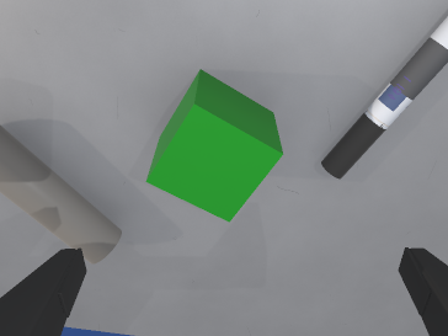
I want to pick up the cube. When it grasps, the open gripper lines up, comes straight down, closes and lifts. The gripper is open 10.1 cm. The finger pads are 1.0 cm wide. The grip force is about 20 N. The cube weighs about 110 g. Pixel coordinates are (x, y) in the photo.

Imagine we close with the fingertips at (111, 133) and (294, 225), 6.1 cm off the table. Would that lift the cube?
No.
